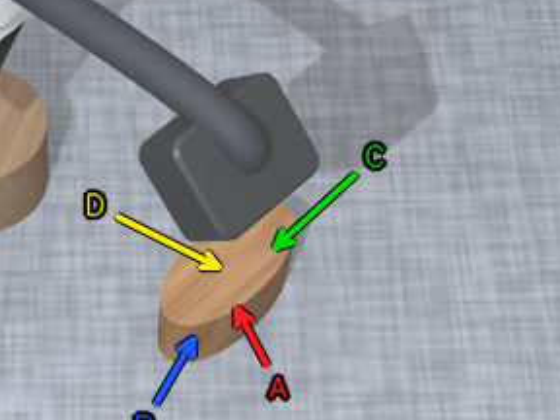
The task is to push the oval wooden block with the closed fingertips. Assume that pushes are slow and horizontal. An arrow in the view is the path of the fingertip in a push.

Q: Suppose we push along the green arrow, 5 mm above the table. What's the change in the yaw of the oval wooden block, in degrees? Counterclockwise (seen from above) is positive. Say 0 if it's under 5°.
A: 0
